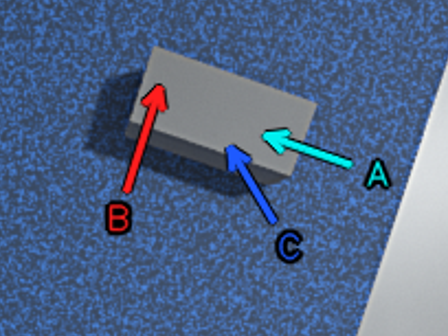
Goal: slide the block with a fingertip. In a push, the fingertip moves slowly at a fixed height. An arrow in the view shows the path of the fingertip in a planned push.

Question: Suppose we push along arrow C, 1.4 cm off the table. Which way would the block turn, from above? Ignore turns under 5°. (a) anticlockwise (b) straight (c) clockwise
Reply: a
